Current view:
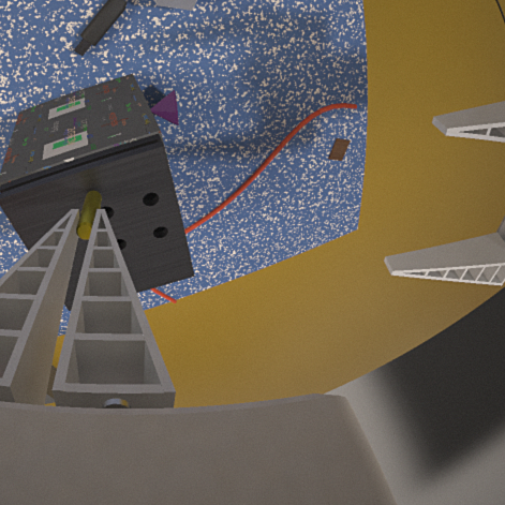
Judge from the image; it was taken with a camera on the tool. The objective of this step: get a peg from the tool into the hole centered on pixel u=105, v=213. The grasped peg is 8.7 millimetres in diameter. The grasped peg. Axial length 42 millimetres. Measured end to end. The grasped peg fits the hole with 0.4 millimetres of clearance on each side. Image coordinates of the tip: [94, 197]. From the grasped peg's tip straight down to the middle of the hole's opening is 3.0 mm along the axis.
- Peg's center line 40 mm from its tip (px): [85, 229]
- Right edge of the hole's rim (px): [114, 212]
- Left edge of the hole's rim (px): [97, 213]
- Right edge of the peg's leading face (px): [100, 196]
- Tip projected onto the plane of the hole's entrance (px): [93, 194]
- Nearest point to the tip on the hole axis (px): [106, 216]
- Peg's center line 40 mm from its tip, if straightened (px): [99, 248]
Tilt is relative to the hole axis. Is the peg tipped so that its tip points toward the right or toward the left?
Its tip points toward the right.
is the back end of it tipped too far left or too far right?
left
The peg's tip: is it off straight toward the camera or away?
Away, by 15°.
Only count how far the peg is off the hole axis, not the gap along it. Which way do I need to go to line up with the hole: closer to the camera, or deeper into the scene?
Deeper into the scene.
